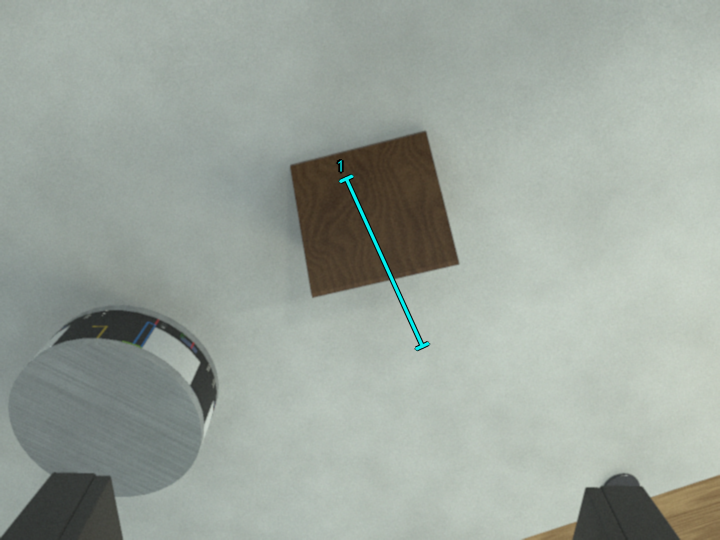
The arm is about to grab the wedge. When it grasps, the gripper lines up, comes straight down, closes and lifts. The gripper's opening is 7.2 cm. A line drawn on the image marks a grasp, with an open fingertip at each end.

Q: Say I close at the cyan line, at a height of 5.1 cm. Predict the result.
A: The fingers miss it, and close on air.

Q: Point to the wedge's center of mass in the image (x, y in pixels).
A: (374, 221)
